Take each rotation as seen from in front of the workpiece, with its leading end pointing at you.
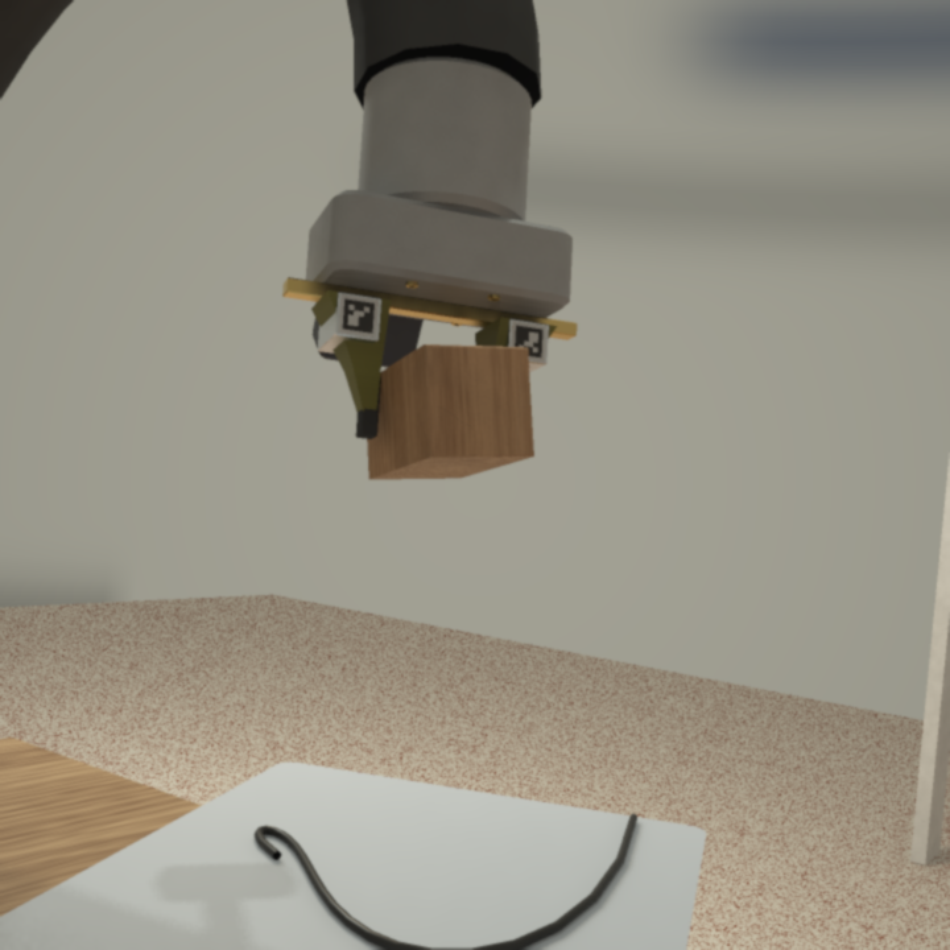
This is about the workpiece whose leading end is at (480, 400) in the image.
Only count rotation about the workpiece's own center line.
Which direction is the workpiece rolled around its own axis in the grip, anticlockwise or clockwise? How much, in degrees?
7° anticlockwise
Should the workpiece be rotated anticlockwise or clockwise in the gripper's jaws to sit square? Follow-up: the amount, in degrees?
7° clockwise
